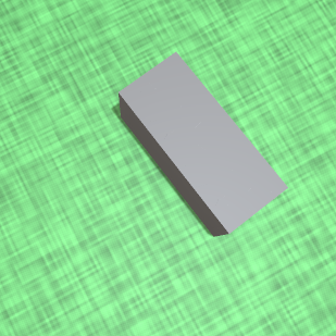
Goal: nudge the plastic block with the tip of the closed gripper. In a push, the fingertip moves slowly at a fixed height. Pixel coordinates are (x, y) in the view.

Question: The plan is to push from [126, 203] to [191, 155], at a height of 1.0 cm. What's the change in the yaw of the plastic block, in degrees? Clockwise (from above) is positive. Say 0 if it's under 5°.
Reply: 0
